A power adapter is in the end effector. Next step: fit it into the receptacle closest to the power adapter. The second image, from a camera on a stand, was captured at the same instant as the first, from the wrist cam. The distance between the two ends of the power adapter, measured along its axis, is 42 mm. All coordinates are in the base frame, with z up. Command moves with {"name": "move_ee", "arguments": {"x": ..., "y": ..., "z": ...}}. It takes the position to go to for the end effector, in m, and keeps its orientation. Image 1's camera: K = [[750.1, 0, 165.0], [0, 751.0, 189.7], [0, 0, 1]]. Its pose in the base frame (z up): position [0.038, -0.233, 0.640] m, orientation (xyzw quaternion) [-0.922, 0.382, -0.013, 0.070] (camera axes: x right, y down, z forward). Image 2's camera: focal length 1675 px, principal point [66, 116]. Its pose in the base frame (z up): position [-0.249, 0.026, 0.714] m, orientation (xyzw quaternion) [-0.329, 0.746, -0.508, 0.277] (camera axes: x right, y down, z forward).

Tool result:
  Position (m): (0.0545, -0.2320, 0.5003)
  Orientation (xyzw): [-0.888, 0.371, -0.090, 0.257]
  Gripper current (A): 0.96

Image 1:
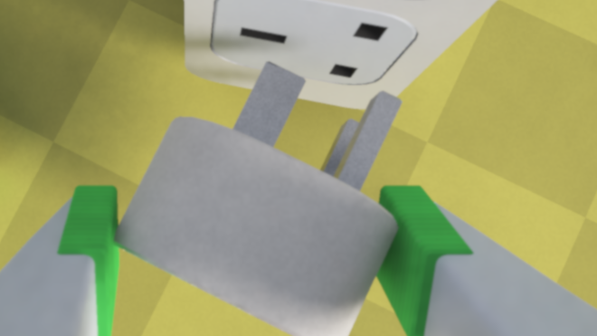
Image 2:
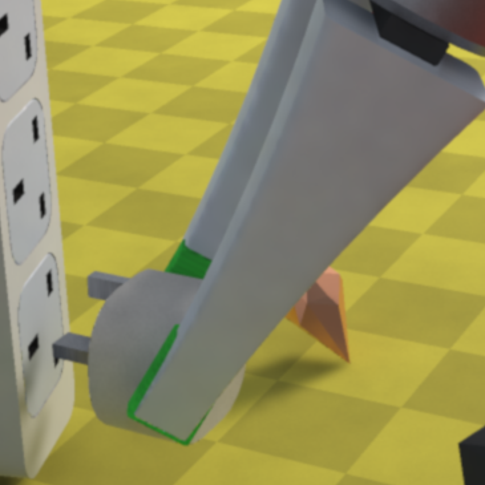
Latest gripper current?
0.96 A
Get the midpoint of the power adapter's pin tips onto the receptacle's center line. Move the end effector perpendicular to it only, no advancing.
{"name": "move_ee", "arguments": {"x": 0.0517, "y": -0.2277, "z": 0.5020}}
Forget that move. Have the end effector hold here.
{"name": "move_ee", "arguments": {"x": 0.0545, "y": -0.2320, "z": 0.5003}}
